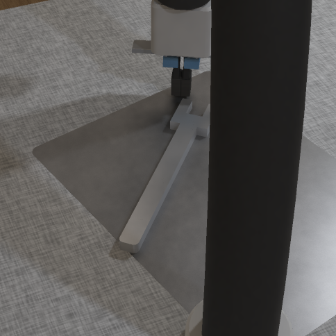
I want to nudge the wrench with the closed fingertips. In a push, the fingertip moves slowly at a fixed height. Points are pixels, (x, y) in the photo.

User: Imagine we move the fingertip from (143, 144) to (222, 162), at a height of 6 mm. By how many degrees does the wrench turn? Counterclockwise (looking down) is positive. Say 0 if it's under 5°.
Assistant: -31
